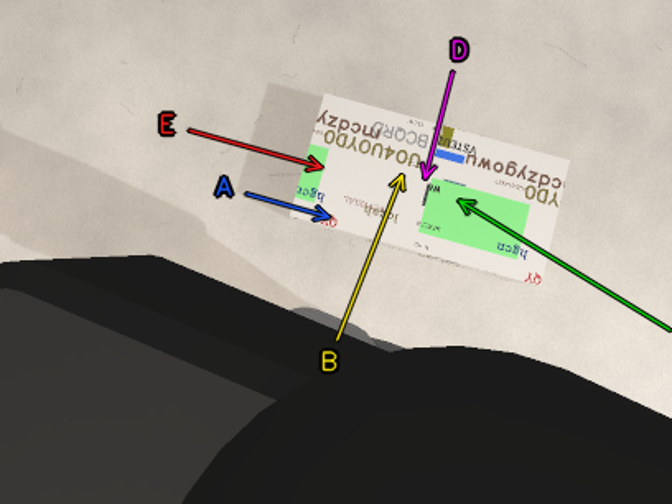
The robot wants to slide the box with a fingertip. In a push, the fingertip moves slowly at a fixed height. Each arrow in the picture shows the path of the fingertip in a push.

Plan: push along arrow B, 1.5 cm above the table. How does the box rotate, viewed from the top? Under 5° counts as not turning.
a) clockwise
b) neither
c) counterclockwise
a
